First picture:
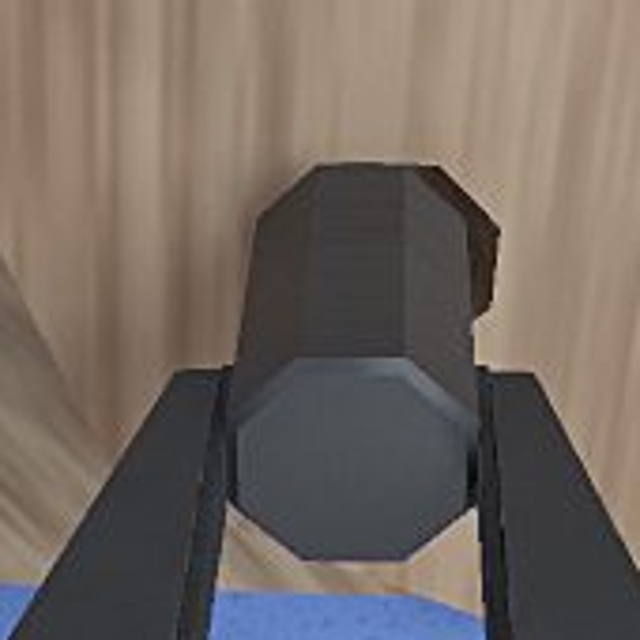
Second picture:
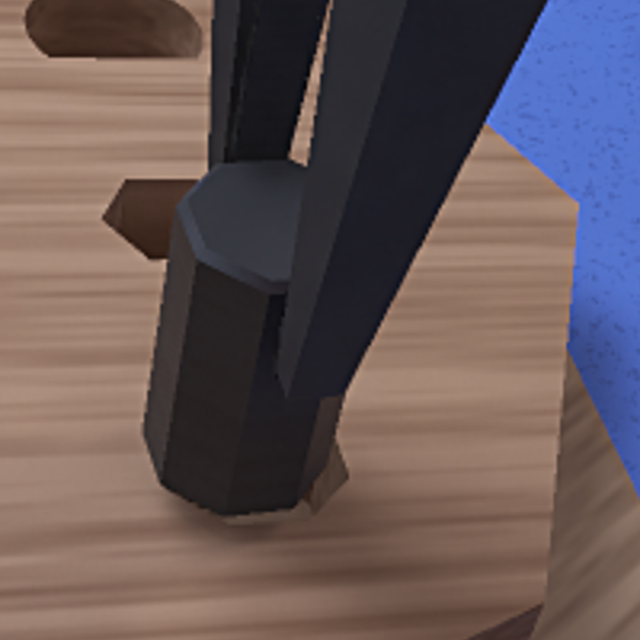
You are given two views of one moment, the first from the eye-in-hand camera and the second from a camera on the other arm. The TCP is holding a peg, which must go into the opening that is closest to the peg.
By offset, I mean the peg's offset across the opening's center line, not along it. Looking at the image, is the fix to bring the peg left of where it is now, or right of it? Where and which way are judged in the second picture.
The fix is to bring it right.
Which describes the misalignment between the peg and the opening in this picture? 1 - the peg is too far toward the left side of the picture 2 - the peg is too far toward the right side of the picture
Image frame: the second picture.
1
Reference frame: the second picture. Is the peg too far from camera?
No
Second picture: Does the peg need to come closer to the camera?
No.
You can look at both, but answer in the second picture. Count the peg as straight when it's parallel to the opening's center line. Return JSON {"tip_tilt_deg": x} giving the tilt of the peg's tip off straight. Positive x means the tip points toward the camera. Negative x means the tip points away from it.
{"tip_tilt_deg": -2}
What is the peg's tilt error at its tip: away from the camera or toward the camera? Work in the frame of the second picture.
The tip is off by 2° away from the camera.
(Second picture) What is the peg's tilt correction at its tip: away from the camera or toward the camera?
The tip needs 2° toward the camera.
